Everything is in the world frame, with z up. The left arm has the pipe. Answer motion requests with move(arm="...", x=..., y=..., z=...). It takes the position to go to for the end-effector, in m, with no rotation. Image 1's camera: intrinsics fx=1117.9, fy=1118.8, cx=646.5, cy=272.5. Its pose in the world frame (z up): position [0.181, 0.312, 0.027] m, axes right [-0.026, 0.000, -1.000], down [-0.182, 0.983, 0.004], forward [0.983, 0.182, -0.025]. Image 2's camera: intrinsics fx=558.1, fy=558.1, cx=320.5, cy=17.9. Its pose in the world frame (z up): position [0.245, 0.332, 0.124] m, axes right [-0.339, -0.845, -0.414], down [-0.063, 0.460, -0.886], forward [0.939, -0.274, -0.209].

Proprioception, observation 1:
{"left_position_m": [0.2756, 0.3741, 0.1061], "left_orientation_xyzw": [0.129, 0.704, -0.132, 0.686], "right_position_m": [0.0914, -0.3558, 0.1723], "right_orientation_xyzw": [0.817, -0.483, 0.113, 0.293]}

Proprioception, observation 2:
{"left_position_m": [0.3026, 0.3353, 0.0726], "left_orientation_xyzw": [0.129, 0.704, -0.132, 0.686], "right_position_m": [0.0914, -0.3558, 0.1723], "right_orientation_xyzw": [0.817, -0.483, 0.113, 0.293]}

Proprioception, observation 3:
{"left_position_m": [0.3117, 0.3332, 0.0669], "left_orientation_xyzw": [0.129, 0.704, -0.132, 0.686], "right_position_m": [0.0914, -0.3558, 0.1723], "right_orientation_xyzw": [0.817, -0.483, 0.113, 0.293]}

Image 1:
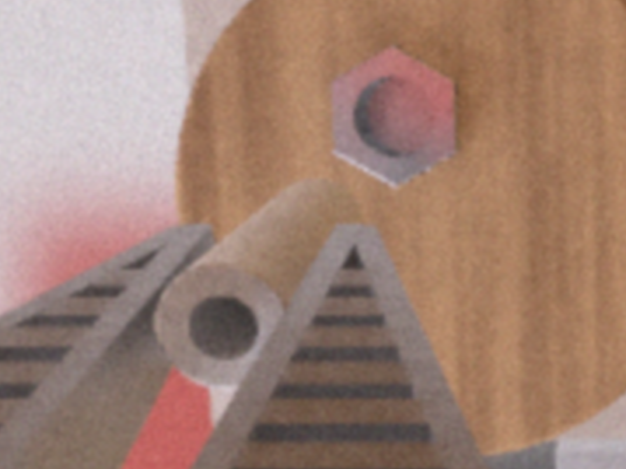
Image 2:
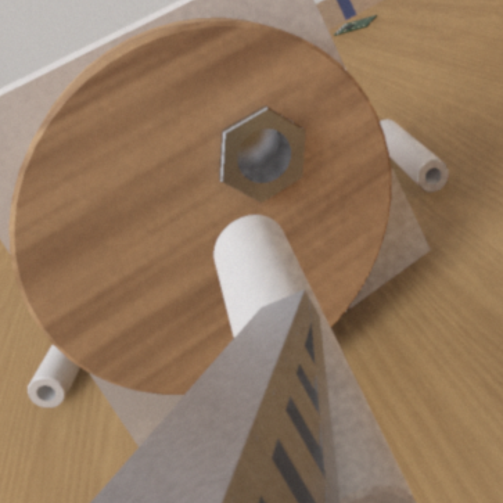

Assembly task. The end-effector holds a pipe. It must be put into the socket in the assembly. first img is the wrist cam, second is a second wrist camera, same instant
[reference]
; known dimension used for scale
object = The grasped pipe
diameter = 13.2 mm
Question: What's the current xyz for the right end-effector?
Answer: [0.0914, -0.3558, 0.1723]
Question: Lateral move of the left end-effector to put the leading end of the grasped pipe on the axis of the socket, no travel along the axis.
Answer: move(arm="left", x=0.3117, y=0.3198, z=0.0638)
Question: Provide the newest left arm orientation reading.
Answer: [0.129, 0.704, -0.132, 0.686]
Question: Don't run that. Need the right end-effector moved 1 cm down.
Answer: move(arm="right", x=0.0914, y=-0.3558, z=0.1623)
